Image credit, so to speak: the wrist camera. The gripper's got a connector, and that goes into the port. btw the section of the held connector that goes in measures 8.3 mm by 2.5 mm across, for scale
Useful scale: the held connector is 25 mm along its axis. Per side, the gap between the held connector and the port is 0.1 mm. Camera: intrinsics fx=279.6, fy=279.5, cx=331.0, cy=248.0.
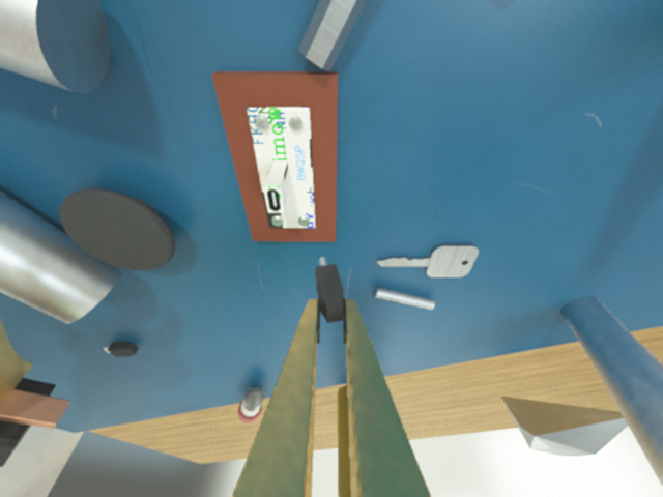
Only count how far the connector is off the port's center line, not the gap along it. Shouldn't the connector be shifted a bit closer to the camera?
Yes

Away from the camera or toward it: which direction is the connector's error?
Away from the camera.

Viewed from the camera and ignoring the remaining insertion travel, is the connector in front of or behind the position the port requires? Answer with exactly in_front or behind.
behind

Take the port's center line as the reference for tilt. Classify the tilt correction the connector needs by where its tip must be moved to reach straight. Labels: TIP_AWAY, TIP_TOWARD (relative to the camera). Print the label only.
TIP_TOWARD

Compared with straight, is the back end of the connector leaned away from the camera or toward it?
Toward the camera

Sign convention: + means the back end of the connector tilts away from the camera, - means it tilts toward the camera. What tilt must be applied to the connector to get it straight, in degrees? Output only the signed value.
+3

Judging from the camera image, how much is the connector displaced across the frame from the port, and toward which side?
22.9 mm toward the right

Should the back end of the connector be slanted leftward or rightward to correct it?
It should be slanted leftward.

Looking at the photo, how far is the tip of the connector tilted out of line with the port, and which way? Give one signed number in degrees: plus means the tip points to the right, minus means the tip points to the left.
-11°
